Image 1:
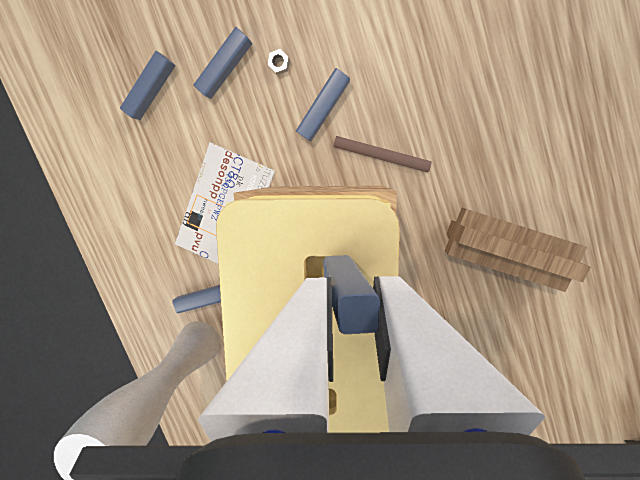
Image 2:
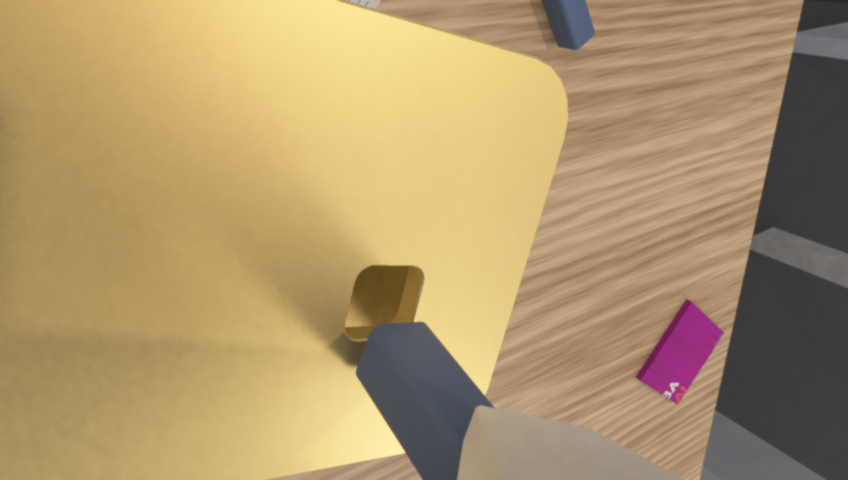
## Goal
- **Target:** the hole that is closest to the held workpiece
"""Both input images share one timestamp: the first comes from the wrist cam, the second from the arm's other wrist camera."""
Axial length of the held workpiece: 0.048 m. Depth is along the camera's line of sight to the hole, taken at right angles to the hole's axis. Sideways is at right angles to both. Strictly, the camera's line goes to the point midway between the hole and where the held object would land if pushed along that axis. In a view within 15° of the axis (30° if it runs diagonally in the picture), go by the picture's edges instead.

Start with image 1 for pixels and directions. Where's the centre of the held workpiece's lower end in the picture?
(337, 269)

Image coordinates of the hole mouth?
(320, 271)

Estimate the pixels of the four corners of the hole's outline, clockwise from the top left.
(304, 256), (335, 256), (335, 287), (304, 286)

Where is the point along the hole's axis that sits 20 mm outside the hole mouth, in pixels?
(314, 287)

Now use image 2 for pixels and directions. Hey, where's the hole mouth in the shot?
(385, 303)

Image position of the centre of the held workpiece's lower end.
(390, 348)

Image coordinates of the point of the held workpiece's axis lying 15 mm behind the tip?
(435, 409)

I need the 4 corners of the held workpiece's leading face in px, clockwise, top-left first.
(371, 323), (429, 319), (408, 371), (351, 378)

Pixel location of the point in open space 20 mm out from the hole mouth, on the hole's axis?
(453, 361)

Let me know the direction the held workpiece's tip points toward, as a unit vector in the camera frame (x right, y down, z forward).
[-0.50, -0.52, 0.69]

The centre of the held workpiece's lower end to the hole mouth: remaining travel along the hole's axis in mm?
2 mm

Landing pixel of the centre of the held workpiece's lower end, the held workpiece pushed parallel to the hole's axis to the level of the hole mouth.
(384, 343)

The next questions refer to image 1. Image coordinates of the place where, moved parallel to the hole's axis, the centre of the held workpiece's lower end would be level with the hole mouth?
(338, 267)

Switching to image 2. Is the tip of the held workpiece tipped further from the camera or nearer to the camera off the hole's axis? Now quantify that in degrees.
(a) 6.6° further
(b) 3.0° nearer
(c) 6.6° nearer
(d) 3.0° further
c

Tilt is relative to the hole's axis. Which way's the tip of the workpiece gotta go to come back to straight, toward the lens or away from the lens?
Away

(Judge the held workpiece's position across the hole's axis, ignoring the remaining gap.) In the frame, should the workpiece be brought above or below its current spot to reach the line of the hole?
Above

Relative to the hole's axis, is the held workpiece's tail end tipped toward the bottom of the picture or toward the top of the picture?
down

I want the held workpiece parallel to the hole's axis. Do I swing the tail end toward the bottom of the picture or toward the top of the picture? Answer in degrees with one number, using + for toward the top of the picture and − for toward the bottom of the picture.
8.4

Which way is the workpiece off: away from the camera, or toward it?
away
